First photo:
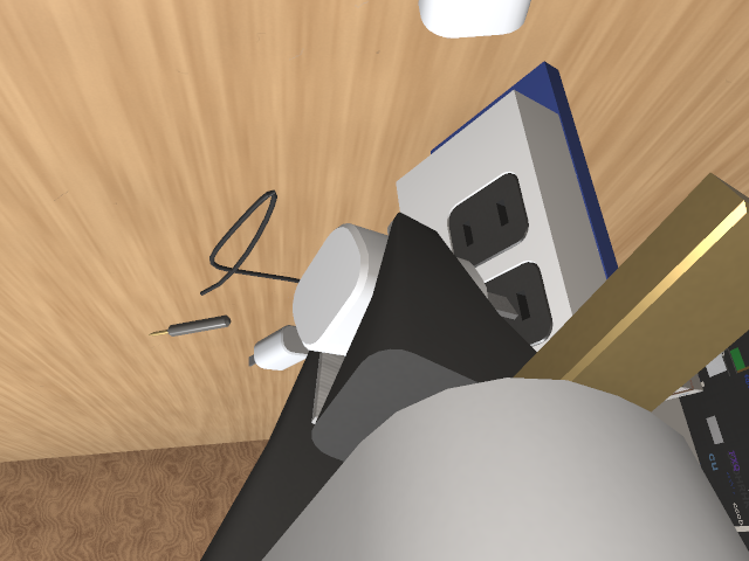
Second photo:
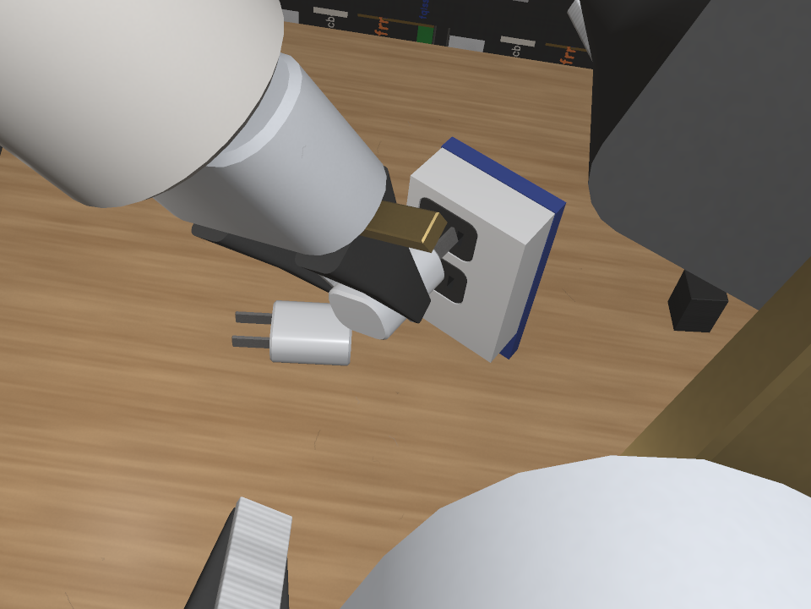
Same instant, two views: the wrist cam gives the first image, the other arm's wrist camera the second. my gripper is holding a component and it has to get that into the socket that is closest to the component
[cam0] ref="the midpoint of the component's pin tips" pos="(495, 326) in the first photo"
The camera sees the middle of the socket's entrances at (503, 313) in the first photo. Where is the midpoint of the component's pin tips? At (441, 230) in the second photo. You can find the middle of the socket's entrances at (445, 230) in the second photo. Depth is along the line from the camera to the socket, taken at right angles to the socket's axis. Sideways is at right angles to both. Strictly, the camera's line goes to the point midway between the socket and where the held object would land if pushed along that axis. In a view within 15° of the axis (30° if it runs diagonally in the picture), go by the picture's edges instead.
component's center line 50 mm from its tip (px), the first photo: (326, 286)
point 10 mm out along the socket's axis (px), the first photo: (476, 308)
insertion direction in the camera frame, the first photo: [0.79, 0.17, 0.59]
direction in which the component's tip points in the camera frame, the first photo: [0.79, 0.20, 0.57]
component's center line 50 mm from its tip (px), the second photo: (357, 315)
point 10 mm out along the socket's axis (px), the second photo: (430, 245)
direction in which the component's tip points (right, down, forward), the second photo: [0.60, -0.63, 0.49]
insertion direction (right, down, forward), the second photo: [0.60, -0.60, 0.52]
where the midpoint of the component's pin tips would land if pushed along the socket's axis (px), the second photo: (447, 224)
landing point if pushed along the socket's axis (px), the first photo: (505, 328)

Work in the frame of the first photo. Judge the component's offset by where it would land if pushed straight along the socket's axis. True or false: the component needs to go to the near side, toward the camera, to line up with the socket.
False

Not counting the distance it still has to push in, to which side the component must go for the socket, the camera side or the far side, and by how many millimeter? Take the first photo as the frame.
To the far side, 1.5 mm.

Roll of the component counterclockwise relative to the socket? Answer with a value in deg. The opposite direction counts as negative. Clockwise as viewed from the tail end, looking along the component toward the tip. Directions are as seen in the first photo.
24

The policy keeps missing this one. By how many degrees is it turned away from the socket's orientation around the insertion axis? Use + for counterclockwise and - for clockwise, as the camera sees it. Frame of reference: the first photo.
24°

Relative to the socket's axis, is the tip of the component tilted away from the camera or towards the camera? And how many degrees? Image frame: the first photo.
towards, 1 degree

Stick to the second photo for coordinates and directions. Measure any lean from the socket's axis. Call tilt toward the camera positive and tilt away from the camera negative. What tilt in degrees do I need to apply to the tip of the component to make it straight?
-2°
